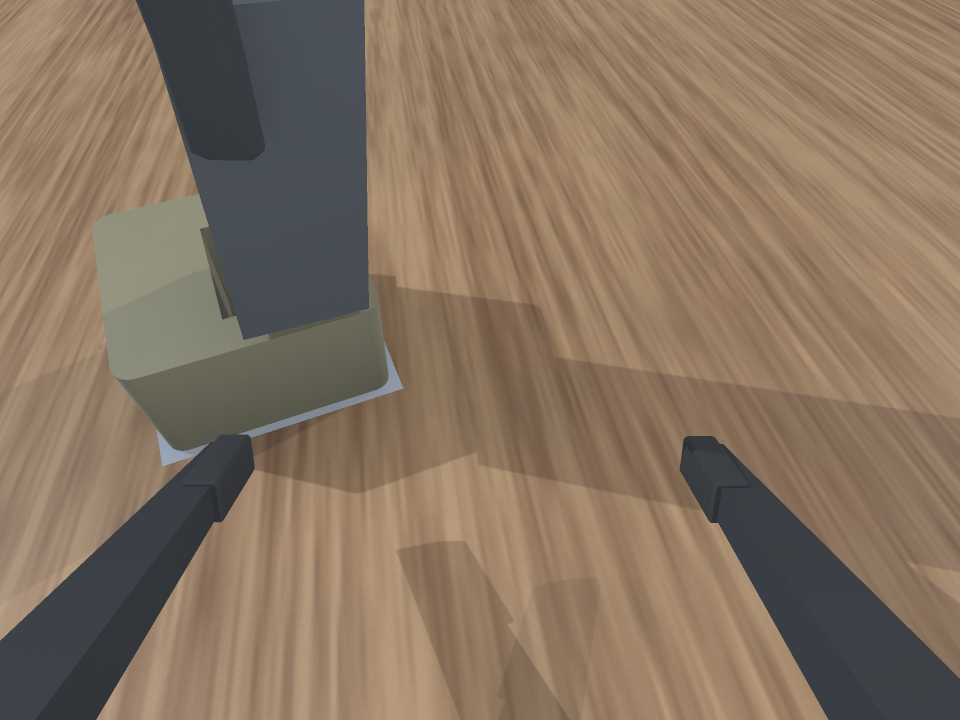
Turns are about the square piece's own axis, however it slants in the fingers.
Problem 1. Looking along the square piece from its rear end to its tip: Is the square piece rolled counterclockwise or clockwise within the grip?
counterclockwise
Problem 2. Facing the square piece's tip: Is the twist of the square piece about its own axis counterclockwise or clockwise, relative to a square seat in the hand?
clockwise
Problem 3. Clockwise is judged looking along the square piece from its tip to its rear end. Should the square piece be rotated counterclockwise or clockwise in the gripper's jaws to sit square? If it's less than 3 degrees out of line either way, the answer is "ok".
counterclockwise
